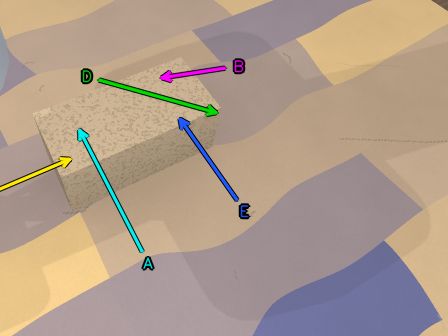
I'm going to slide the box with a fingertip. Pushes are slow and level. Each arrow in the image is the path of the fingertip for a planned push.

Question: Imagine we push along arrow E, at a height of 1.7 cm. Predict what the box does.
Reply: It slides, and turns counterclockwise by about 20° (seen from above).
